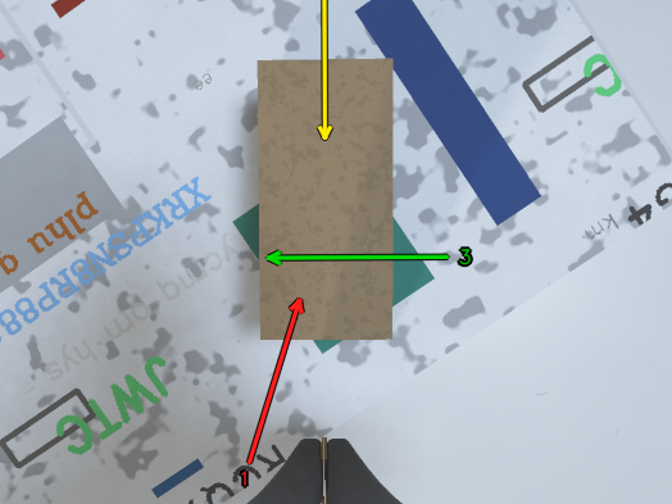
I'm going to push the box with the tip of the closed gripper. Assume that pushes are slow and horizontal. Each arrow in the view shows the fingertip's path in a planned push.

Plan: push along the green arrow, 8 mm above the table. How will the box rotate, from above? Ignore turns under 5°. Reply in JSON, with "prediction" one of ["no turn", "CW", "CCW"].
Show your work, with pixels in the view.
The push goes from (446, 256) to (268, 257).
In the view, it goes mostly left.
The center of mass is at (325, 208).
The push's line passes below the center of mass.
Pushing left, below the center of mass, turns it clockwise.
Answer: {"prediction": "CW"}
